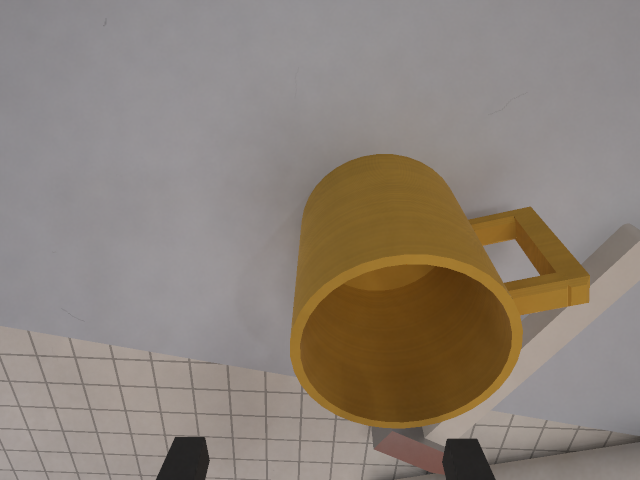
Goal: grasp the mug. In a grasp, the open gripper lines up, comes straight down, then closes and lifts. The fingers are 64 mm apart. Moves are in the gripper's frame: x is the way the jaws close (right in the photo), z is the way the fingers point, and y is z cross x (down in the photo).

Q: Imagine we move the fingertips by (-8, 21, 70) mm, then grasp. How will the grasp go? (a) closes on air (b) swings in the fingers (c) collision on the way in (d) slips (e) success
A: e

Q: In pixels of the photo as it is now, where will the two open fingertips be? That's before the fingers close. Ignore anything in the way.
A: (231, 333) and (383, 334)

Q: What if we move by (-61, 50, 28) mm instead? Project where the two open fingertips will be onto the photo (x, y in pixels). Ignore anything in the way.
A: (80, 466) and (248, 467)

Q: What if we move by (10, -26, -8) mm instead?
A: (228, 406) and (510, 407)

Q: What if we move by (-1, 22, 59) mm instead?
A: (242, 355) and (402, 356)

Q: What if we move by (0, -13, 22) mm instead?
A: (218, 357) and (433, 358)

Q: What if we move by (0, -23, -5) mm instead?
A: (190, 406) and (461, 408)

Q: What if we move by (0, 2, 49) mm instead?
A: (238, 333) and (413, 334)

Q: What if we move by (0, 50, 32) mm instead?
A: (241, 459) and (408, 460)
